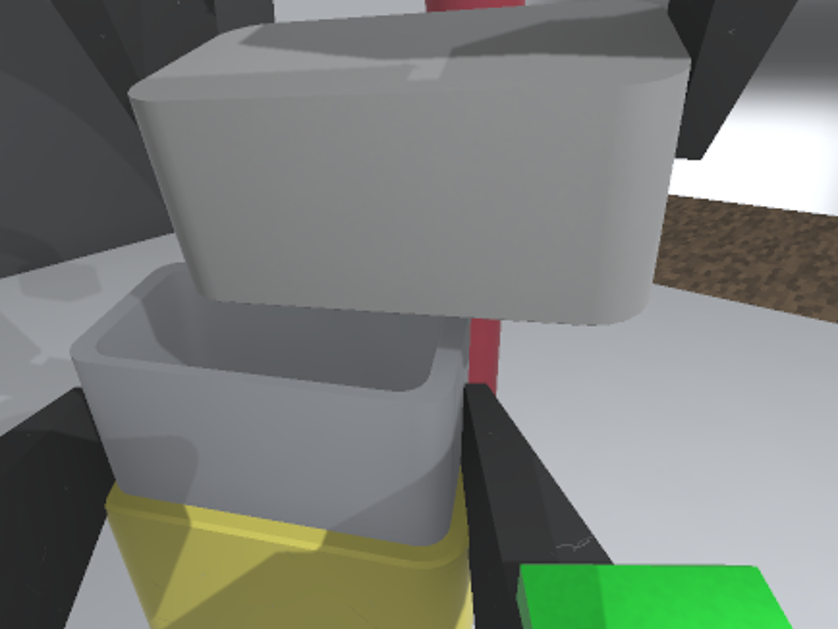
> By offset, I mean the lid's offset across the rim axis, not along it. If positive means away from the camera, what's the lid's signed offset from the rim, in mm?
+1.8 mm
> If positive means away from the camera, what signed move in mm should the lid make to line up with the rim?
-1.8 mm
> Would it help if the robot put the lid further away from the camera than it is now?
No
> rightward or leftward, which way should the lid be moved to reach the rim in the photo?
leftward
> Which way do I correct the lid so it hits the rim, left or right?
left
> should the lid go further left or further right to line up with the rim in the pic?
further left
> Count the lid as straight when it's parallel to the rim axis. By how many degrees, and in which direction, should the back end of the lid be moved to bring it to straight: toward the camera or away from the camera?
4°, away from the camera
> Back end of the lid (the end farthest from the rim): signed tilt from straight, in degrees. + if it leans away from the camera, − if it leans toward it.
-4°
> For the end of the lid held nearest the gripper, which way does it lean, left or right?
left
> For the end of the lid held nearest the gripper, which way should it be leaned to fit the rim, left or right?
right
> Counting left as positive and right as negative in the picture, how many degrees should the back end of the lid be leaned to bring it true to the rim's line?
-4°
